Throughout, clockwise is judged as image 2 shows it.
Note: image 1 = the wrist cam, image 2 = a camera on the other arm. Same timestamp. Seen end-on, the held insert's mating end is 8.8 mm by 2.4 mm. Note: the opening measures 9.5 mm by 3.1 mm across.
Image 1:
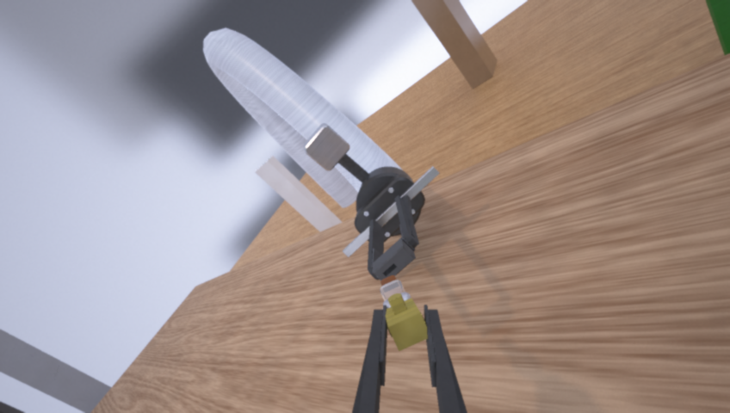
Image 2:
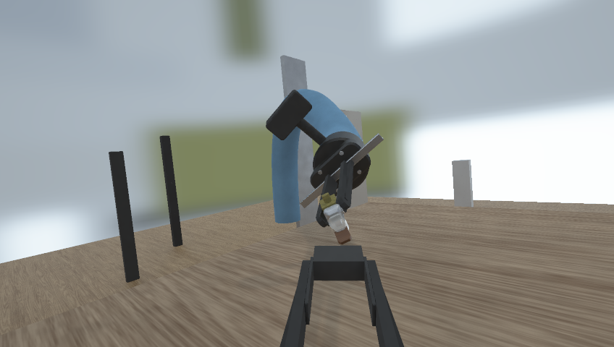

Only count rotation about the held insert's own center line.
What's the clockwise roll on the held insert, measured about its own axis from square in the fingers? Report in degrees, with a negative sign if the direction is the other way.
21

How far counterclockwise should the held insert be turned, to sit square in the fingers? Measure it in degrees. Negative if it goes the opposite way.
21
